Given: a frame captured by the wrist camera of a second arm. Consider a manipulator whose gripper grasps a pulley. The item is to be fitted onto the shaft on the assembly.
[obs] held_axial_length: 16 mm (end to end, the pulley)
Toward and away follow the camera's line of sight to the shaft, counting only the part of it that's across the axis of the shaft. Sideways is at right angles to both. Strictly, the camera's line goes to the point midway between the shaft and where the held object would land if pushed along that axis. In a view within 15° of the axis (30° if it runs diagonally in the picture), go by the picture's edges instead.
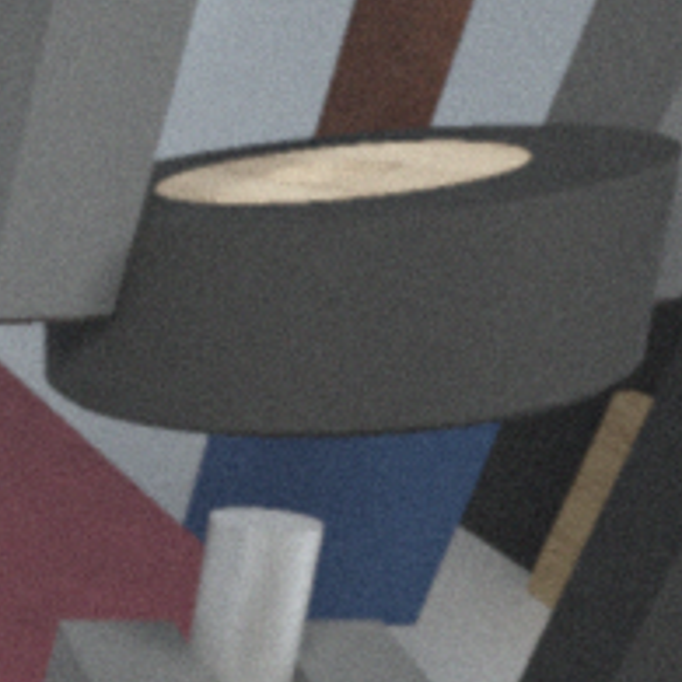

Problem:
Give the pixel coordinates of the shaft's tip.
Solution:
[265, 520]

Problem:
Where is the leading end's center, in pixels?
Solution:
[315, 361]

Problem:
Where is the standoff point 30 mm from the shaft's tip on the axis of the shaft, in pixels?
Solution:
[329, 176]

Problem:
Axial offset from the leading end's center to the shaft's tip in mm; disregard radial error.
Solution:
15 mm

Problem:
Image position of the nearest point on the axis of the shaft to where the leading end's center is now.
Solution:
[295, 359]

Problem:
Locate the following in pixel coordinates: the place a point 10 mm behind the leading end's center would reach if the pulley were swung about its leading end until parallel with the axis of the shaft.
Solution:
[338, 242]

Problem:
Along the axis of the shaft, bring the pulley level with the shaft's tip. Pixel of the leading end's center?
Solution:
[284, 524]

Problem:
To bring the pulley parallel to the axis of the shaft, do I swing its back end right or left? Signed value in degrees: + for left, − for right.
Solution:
-5

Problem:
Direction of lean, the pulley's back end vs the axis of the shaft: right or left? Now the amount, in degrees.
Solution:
5° left

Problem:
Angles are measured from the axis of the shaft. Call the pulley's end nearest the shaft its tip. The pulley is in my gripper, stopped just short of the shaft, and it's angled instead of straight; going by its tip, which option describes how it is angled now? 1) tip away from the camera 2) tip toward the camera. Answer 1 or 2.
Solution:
1
